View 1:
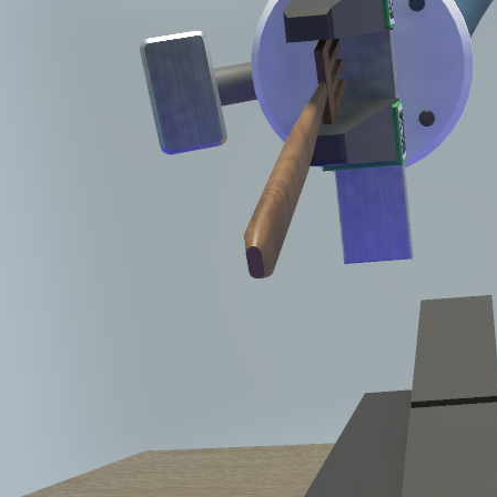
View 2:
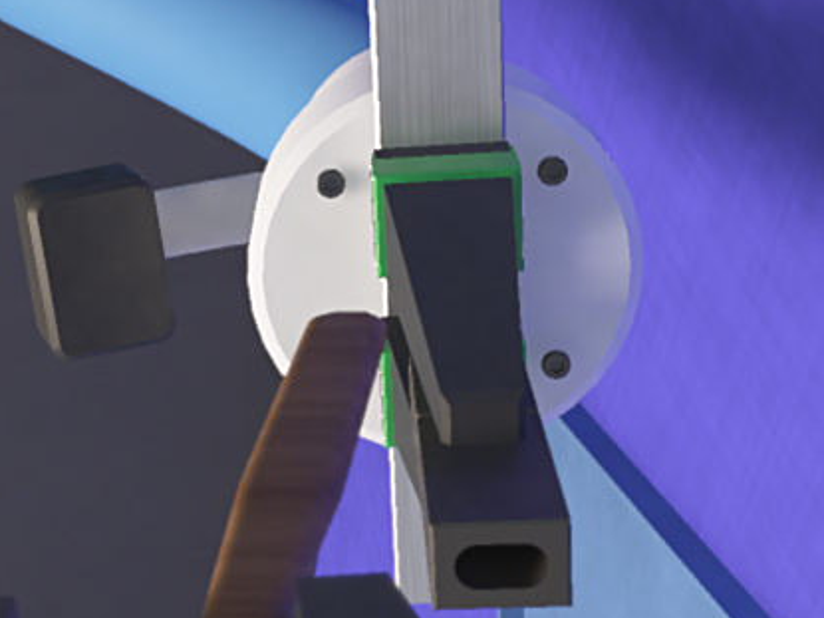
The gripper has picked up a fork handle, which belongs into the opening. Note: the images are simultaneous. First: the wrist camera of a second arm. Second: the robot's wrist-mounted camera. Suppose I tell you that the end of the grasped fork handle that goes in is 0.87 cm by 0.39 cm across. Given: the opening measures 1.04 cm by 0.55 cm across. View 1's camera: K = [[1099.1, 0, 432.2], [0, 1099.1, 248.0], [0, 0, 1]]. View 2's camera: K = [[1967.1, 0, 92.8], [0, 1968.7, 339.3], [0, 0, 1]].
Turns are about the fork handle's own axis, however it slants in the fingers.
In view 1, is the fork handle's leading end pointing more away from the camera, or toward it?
toward
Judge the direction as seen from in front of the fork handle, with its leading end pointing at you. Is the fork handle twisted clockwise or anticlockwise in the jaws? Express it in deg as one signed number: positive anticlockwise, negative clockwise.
0
